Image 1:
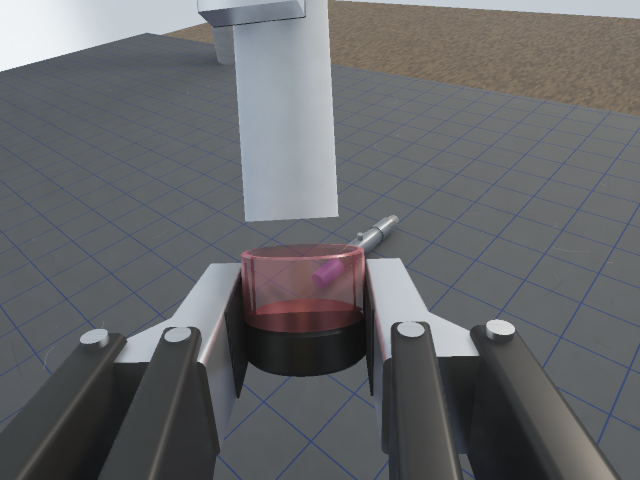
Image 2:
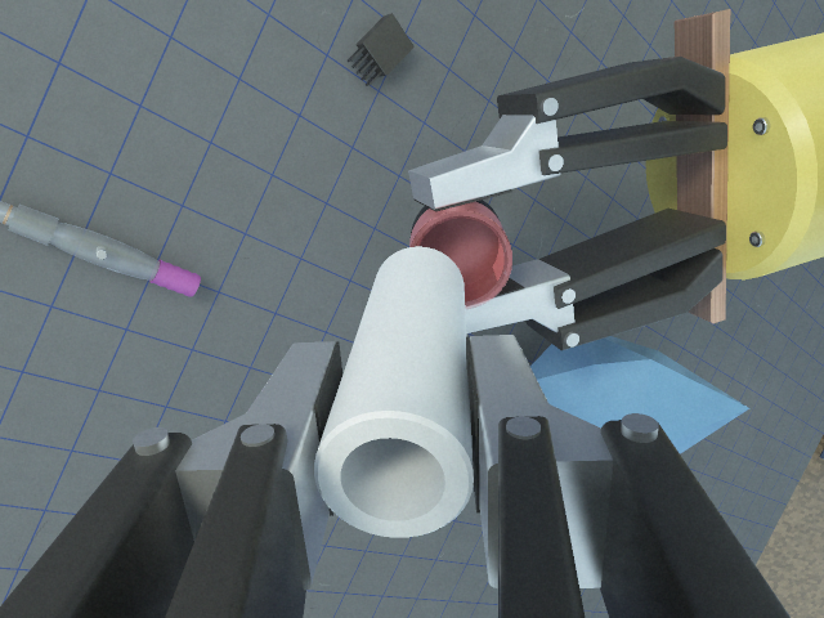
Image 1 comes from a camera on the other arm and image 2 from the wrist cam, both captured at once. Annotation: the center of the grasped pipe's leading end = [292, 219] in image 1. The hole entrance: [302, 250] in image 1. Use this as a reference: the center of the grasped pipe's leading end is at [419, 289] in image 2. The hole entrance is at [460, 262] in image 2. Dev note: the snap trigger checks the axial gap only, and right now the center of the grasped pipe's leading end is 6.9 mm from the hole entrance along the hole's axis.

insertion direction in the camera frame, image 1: [0.04, 0.99, 0.10]
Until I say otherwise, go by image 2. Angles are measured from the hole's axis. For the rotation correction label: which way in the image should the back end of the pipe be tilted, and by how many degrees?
Right, 2.1°
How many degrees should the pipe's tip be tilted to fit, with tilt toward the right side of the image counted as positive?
-2.1°
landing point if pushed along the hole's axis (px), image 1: [293, 245]
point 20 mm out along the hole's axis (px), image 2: [464, 287]
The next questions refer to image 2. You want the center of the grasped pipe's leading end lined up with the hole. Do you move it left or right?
right
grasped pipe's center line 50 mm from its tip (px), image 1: [281, 25]
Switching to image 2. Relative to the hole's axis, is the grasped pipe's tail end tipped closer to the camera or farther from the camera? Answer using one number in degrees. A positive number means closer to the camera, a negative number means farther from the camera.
-1.5
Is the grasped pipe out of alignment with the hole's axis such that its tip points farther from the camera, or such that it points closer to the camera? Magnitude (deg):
closer, 1.5°
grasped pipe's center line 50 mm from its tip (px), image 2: [405, 387]
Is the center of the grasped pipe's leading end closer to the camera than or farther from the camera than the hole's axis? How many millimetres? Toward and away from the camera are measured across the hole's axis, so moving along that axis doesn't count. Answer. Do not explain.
farther, 4.8 mm
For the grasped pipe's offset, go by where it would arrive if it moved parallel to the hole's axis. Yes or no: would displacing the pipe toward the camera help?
Yes
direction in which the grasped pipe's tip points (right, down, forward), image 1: [0.05, 1.00, 0.06]
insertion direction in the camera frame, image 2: [0.04, -0.39, 0.92]
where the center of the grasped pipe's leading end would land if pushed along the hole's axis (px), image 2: [419, 280]
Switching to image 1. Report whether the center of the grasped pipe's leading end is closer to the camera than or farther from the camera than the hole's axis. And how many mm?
farther, 12.4 mm
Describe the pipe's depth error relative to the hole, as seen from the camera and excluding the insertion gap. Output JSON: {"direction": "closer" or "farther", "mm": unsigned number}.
{"direction": "farther", "mm": 12.4}
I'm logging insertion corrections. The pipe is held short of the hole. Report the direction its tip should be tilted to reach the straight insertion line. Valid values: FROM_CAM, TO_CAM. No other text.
FROM_CAM
